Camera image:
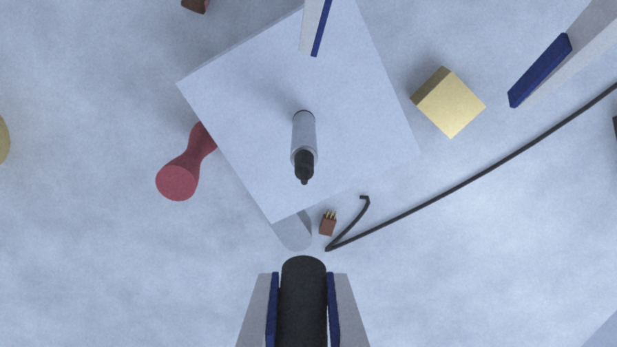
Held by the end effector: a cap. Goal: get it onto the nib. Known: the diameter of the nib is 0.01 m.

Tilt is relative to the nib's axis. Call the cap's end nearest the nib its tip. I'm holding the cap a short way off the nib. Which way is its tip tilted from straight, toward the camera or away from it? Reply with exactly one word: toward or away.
toward

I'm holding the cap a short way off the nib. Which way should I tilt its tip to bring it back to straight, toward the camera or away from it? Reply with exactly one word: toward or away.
away

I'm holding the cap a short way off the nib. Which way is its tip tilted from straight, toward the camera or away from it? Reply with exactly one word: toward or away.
toward

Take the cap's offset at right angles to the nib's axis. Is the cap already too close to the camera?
No

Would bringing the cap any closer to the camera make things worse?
No

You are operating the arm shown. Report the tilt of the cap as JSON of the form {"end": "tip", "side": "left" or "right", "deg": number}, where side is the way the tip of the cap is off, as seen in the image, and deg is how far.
{"end": "tip", "side": "right", "deg": 2}
